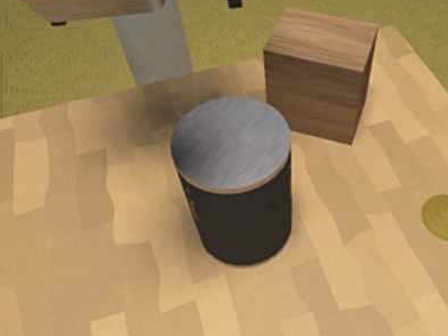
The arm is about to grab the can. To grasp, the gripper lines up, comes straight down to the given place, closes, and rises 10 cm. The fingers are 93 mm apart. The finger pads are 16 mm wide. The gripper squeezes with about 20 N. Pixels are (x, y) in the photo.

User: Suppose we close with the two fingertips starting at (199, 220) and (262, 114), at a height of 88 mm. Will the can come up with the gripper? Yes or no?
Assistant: Yes
